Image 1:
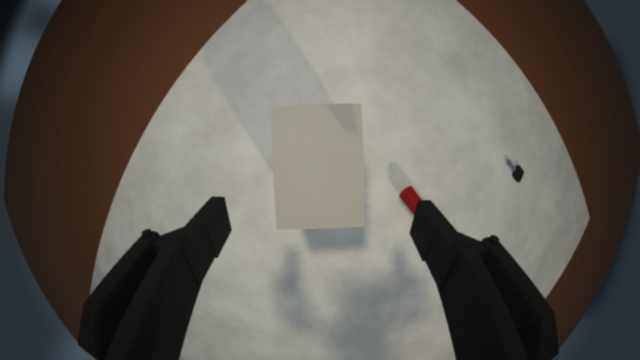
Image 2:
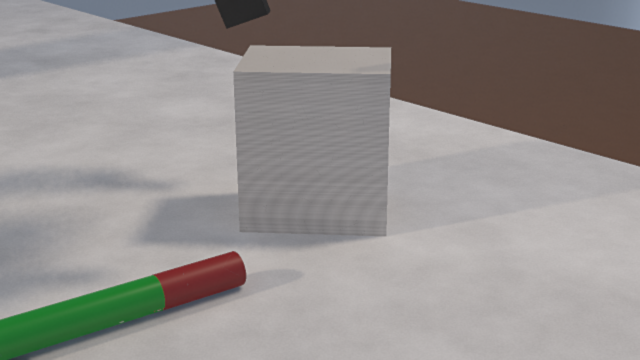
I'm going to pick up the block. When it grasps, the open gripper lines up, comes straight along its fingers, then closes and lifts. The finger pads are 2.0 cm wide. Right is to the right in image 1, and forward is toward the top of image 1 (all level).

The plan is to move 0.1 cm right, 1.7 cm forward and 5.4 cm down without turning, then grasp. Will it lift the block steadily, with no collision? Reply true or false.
true

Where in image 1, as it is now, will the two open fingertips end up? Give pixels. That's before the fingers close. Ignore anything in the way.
[258, 173] and [387, 175]

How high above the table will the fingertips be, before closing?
6.1 cm

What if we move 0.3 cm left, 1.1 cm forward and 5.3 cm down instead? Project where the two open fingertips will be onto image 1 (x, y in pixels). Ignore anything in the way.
[252, 181] and [382, 183]

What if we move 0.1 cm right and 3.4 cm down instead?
[249, 201] and [394, 204]

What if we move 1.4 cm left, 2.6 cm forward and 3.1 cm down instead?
[225, 162] and [374, 163]

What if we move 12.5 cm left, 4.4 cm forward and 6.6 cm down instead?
[141, 145] and [222, 141]

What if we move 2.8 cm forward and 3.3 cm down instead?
[247, 158] and [395, 160]

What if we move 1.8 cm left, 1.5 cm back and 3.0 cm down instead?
[222, 224] and [365, 229]

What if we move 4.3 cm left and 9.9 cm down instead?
[227, 188] and [324, 190]

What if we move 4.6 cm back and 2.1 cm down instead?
[248, 274] and [393, 277]
